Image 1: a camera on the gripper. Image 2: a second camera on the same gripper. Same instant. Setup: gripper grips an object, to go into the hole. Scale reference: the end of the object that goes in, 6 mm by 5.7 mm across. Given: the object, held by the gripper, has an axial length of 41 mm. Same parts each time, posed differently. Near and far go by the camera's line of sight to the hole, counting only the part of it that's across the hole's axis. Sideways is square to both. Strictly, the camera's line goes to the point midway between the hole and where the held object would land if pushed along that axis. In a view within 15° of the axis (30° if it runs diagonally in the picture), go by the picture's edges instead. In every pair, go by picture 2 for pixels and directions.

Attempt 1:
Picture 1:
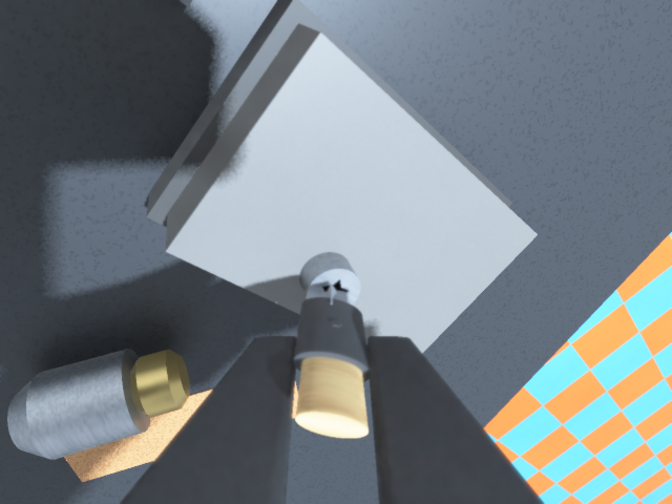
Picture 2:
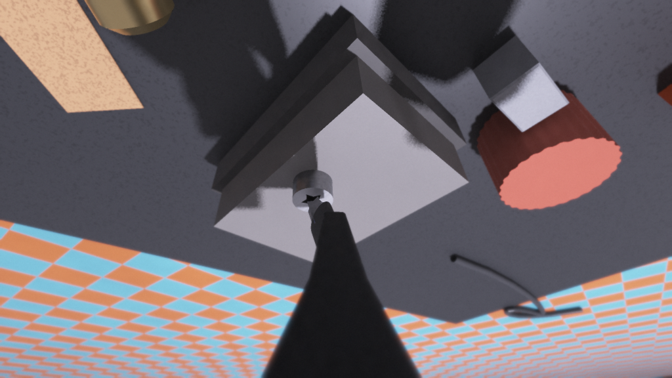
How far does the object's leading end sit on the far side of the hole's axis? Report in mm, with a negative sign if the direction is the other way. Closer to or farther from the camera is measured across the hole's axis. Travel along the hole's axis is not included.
-1

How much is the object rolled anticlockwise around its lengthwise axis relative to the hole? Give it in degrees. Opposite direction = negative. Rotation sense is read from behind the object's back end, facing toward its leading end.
+24.4
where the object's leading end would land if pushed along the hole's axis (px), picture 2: x=315, y=198
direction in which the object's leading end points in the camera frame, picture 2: [-0.28, -0.55, 0.78]

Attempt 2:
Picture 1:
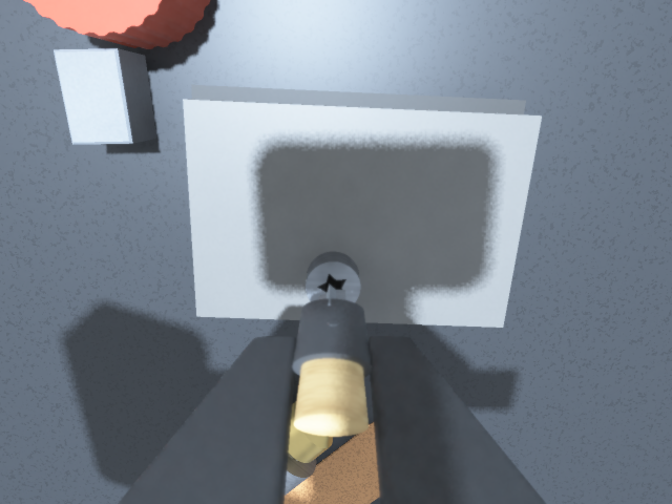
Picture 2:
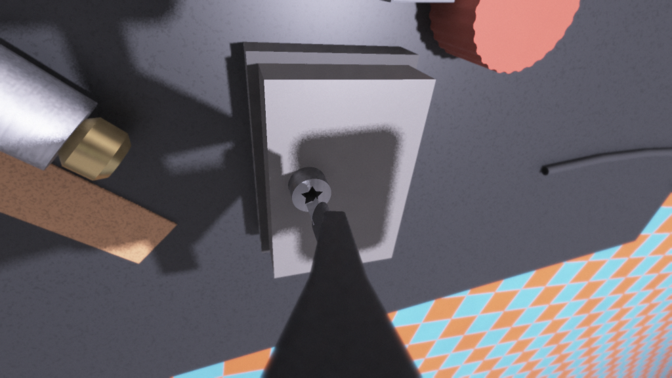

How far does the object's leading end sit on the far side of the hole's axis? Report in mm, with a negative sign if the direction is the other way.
0

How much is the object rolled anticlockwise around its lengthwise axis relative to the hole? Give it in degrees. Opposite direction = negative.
0.0
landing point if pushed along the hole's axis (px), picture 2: x=311, y=195
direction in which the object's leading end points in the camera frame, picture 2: [-0.28, -0.55, 0.79]

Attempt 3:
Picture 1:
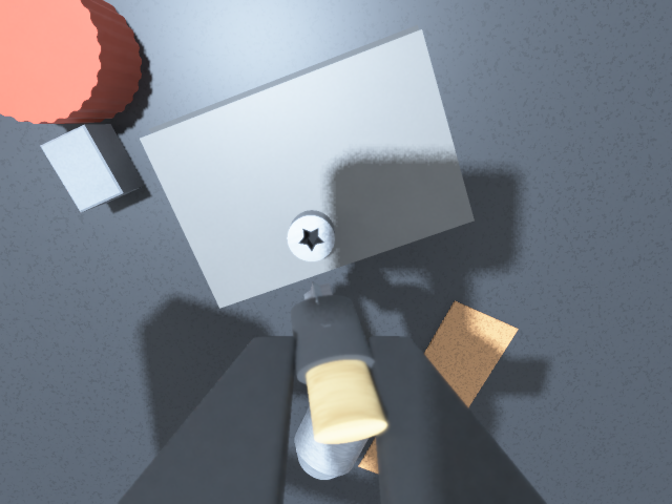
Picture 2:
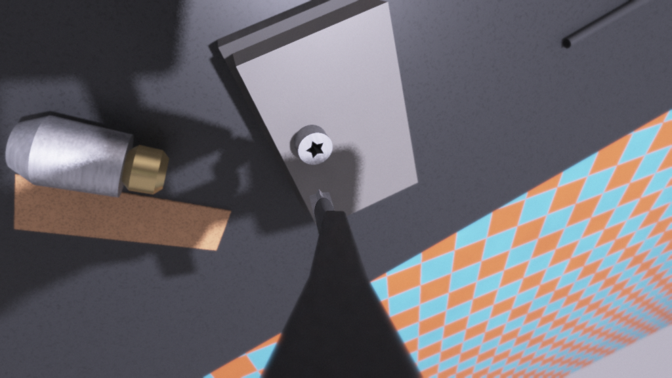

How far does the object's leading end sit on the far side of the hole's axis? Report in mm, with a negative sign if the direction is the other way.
0

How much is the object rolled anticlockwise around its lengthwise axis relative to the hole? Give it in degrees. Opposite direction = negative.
-13.3
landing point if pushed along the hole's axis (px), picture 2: x=300, y=157
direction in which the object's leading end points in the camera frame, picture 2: [-0.22, -0.67, 0.71]

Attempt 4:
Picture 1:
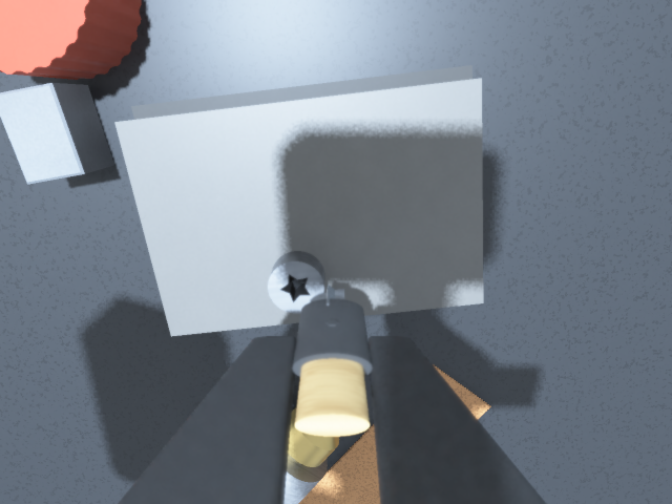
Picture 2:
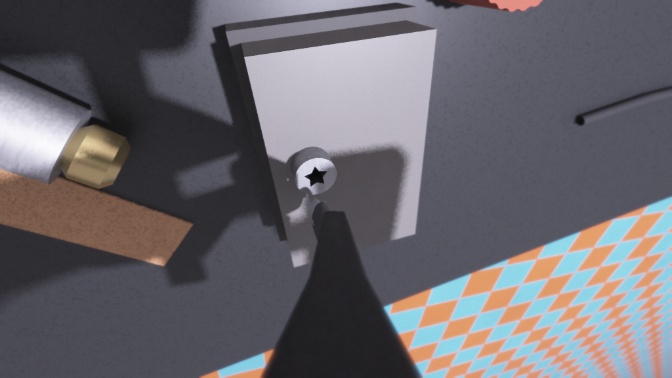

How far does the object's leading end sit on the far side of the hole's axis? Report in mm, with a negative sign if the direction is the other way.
+8

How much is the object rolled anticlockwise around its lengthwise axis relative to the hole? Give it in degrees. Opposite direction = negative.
-6.7
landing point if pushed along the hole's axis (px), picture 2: x=313, y=199
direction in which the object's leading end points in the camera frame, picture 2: [-0.28, -0.56, 0.78]

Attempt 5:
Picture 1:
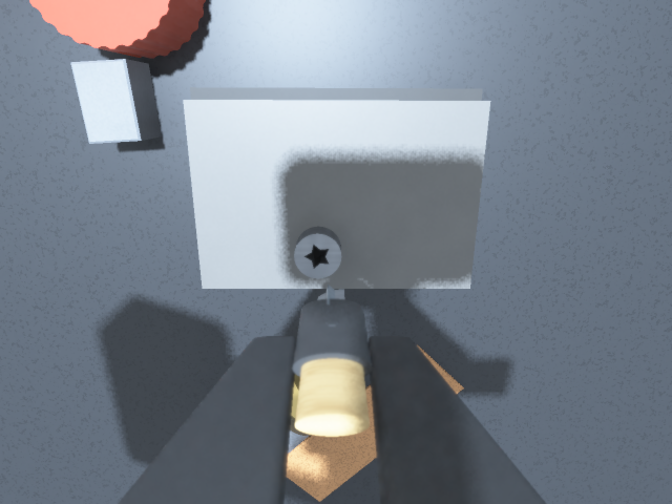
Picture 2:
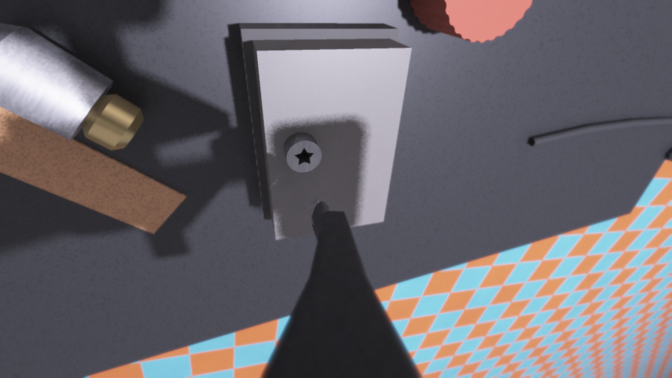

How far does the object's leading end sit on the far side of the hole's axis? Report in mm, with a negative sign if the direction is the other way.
+3

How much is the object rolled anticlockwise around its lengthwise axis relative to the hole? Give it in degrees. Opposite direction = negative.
0.0
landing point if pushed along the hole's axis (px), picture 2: x=301, y=166
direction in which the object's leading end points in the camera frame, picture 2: [-0.28, -0.55, 0.78]

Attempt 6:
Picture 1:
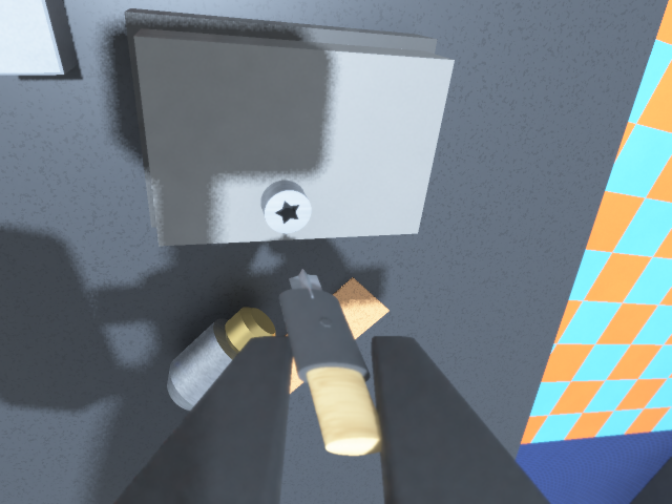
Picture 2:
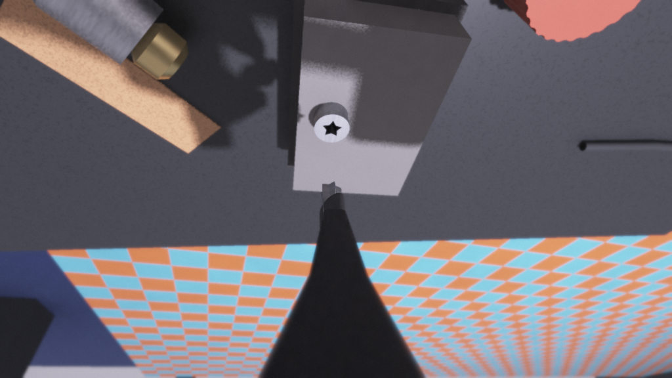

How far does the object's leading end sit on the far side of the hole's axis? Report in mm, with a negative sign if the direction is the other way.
-3

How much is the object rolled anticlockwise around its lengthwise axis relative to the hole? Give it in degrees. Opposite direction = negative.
-14.0
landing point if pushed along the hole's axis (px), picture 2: x=327, y=123
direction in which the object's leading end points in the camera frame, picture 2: [-0.05, -0.75, 0.66]
